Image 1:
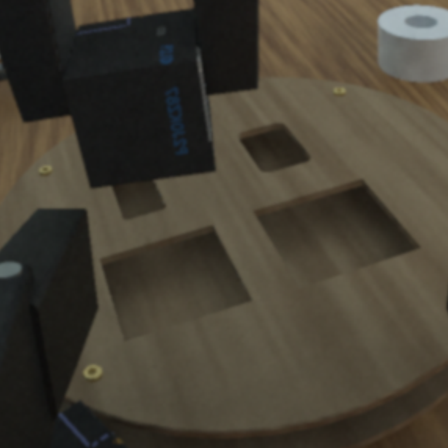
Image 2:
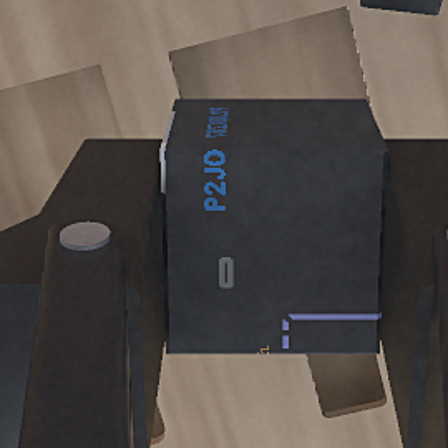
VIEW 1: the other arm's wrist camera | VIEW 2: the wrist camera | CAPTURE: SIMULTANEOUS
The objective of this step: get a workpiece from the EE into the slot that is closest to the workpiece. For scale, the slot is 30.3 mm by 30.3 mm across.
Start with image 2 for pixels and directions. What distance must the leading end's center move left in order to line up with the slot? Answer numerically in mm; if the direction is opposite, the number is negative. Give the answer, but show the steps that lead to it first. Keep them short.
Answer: Leading end at (269, 188), slot at (279, 116)
Gap along the axis ≈ 36.2 mm
Pushed straight in, it lands at (266, 121)
Its miss has a component of 13.0 px left
Scale that way ≈ 6.0 px/mm
Offset = 13.0 / 6.0 = 2.2 mm
=> -2.2
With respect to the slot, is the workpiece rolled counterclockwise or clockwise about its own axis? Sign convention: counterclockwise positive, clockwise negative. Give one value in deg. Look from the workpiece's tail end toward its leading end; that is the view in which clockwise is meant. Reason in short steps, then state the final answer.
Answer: Across its leading end, its midline runs from (181, 188) to (358, 188)
Matched to the slot, that would run from (184, 209) to (356, 166)
So it's rolled about 14° clockwise
=> -14
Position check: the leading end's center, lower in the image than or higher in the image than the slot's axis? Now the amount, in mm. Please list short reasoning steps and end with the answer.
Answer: Leading end at (269, 188), slot at (279, 116)
Gap along the axis ≈ 36.2 mm
Pushed straight in, it lands at (266, 121)
Its miss has a component of 4.5 px down in the image
Scale that way ≈ 5.82 px/mm
Offset = 4.5 / 5.82 = 0.8 mm
=> 0.8 mm lower
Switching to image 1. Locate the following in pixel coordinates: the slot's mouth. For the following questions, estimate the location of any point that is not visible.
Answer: (171, 278)
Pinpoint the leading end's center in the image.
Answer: (154, 147)
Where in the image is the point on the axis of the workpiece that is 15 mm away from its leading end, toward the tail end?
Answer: (141, 84)
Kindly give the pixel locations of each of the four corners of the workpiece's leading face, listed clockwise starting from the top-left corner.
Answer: (102, 126), (208, 112), (213, 172), (93, 188)
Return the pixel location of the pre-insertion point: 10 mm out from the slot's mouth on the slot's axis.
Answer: (164, 246)
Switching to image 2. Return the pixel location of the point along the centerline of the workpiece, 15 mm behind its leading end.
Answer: (271, 226)
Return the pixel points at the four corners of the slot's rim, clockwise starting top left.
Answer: (167, 52), (347, 5), (387, 178), (215, 220)
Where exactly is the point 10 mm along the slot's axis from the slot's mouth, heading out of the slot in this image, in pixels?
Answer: (281, 132)
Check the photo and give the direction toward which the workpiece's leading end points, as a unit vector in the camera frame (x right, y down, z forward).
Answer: [0.00, -0.30, 0.95]
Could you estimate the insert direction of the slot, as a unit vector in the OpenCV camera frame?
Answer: [0.00, -0.30, 0.95]
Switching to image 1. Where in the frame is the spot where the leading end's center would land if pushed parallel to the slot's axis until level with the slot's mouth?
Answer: (180, 275)
